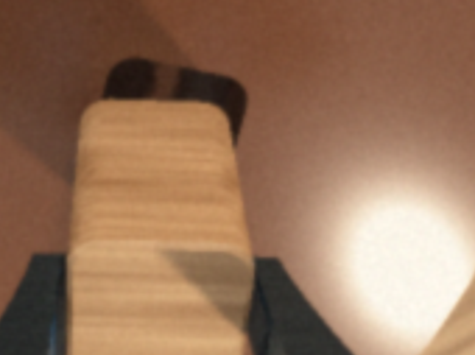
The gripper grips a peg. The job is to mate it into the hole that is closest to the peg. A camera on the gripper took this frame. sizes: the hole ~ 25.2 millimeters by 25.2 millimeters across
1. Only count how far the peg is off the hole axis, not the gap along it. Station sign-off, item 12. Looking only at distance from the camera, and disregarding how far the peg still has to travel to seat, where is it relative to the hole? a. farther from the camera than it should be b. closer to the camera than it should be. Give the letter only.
a
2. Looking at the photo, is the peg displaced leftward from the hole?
Yes
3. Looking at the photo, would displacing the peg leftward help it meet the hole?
No
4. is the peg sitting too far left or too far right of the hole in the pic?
too far left
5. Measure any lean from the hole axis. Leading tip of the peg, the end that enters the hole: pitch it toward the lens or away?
Away
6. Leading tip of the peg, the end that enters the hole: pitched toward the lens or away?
Toward the lens
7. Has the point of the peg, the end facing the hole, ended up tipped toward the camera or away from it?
Toward the camera
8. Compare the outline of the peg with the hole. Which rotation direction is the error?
Counterclockwise
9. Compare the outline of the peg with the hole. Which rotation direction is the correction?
Clockwise
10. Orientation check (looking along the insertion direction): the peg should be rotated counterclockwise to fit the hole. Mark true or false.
False
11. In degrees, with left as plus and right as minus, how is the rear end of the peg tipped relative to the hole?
+2°
